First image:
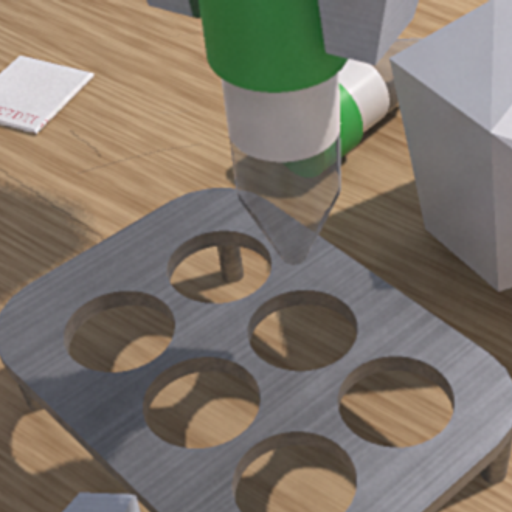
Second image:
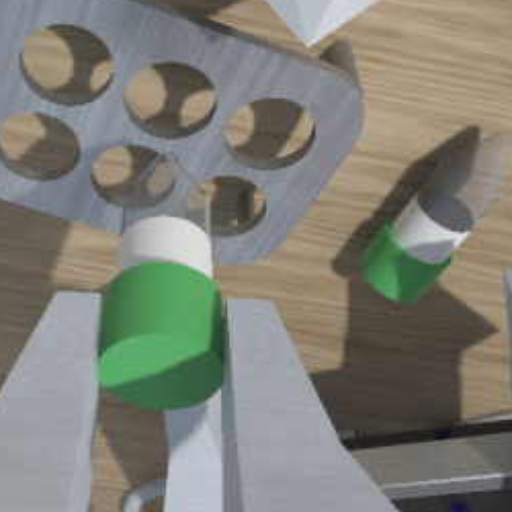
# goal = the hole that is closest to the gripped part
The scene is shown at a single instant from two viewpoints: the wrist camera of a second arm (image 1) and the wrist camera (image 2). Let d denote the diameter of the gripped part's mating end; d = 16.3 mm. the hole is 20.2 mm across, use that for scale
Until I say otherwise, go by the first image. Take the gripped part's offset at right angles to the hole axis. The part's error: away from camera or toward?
Toward the camera.
